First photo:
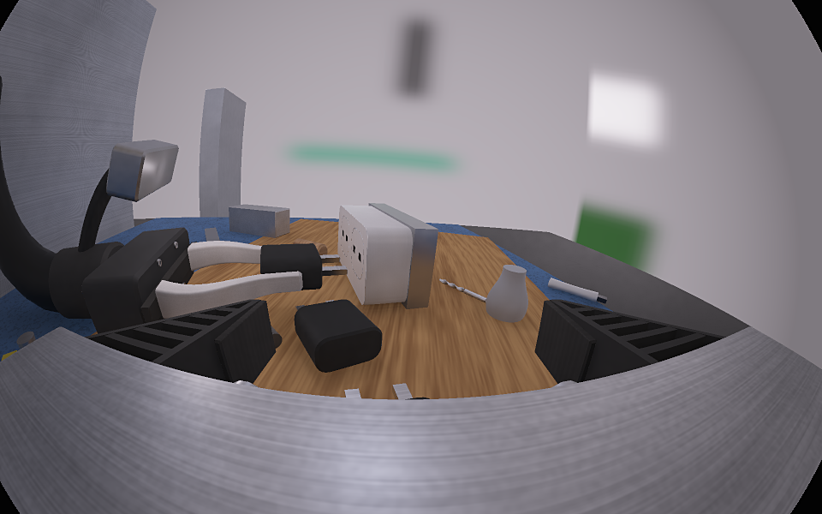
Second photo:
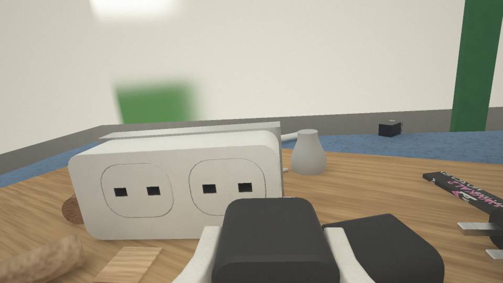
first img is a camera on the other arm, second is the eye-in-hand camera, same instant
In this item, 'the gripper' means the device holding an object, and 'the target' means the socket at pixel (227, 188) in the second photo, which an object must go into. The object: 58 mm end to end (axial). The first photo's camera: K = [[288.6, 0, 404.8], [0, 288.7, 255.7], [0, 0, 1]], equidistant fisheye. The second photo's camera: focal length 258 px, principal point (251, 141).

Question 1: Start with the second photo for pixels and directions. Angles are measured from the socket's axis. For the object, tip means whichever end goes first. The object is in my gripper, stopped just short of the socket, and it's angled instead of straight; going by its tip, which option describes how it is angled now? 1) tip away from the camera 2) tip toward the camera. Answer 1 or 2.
1
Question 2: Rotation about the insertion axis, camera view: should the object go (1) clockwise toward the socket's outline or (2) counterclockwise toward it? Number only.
2
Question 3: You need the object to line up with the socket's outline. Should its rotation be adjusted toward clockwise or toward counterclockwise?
It should be adjusted toward counterclockwise.
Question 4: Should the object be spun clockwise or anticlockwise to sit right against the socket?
anticlockwise
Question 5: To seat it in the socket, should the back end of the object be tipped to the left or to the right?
left
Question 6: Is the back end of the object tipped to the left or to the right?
right
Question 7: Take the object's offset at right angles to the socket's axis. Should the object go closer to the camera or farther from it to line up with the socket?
Farther
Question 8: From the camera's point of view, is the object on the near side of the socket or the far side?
The near side.
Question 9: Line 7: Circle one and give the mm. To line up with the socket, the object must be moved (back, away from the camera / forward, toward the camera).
Back, away from the camera, 8 mm
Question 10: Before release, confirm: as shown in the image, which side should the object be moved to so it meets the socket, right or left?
Left
